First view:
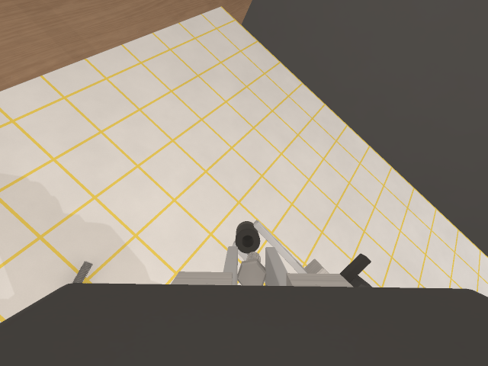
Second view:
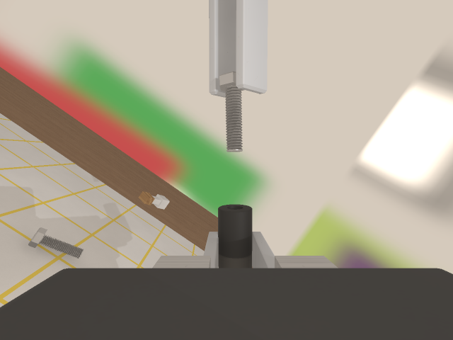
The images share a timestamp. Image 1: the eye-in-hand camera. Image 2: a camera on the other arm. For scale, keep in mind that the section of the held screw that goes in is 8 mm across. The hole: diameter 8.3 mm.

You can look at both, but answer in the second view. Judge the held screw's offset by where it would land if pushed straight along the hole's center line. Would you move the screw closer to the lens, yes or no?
No

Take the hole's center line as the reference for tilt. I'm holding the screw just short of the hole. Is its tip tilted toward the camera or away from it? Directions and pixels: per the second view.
Toward the camera.

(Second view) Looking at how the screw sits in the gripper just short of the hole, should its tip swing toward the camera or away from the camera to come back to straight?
Its tip should swing 5° away from the camera.
